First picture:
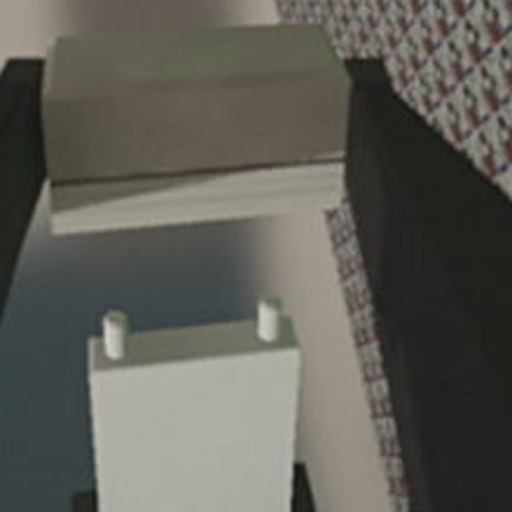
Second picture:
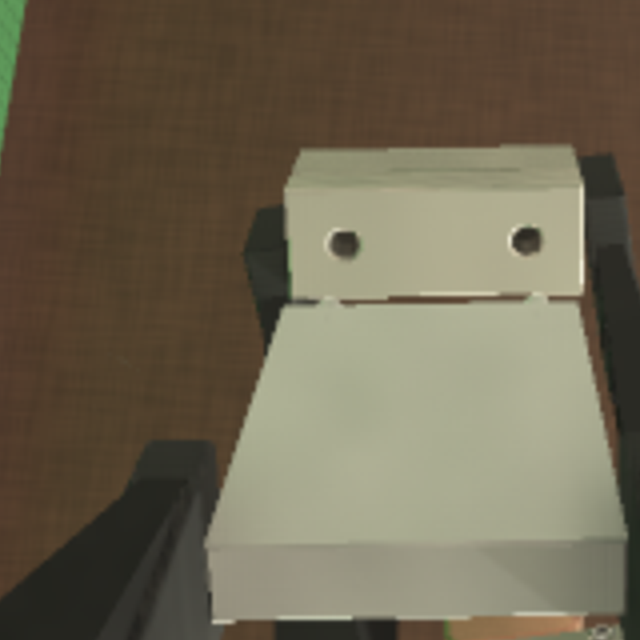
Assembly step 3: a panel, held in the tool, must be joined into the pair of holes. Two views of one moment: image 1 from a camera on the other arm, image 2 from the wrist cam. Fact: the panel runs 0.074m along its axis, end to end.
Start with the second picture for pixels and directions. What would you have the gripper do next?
It's lined up and straight, so push it straight in.
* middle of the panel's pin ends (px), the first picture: (194, 309)
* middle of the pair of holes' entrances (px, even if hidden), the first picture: (194, 186)
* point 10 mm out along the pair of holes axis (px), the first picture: (194, 230)
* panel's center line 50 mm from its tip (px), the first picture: (194, 481)
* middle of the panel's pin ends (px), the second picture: (432, 308)
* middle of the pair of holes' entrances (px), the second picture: (435, 243)
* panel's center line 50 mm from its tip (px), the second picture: (423, 467)
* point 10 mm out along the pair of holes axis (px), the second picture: (434, 263)
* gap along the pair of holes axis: 29 mm
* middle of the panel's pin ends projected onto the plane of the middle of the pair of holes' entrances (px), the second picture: (436, 245)
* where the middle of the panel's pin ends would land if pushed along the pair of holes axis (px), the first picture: (193, 187)
